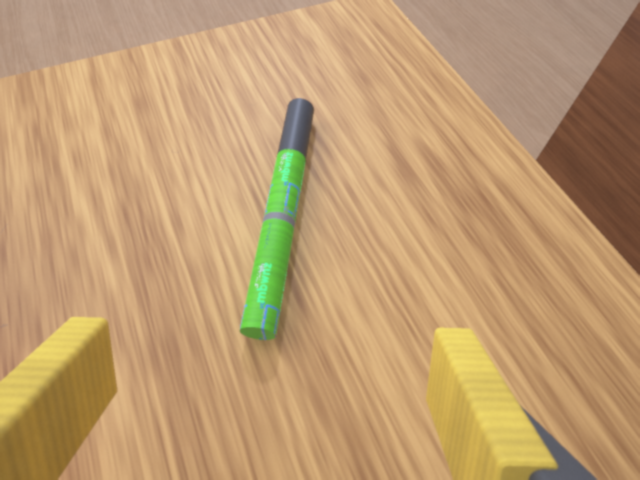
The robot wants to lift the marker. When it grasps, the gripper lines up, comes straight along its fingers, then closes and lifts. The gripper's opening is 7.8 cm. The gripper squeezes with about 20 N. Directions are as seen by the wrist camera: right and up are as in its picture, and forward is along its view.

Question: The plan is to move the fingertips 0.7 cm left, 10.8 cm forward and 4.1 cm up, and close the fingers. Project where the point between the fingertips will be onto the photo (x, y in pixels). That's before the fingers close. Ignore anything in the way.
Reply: (281, 217)

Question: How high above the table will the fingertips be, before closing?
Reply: 1.3 cm

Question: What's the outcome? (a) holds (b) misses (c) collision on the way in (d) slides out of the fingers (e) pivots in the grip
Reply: a

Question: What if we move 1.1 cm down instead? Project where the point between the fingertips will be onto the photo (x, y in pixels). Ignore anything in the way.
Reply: (272, 403)

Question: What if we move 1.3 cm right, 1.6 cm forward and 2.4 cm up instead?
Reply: (322, 259)

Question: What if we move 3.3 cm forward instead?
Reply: (283, 332)

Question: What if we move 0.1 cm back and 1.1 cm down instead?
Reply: (271, 406)
